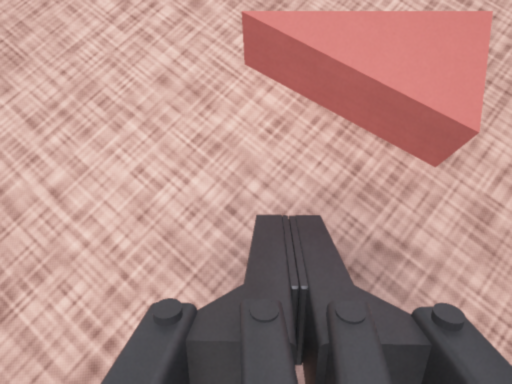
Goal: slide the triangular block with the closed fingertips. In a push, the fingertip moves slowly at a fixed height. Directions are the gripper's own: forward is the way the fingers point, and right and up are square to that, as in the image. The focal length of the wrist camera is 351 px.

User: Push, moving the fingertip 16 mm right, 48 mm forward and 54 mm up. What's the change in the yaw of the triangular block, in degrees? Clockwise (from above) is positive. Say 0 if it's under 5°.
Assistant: 37

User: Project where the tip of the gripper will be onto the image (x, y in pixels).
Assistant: (333, 32)

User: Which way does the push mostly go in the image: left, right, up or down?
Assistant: up

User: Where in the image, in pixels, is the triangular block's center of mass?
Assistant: (386, 74)

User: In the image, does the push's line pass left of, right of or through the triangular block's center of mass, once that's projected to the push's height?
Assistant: Left of it

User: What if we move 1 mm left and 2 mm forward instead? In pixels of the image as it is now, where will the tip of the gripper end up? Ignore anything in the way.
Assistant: (282, 243)

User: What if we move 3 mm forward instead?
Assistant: (286, 241)
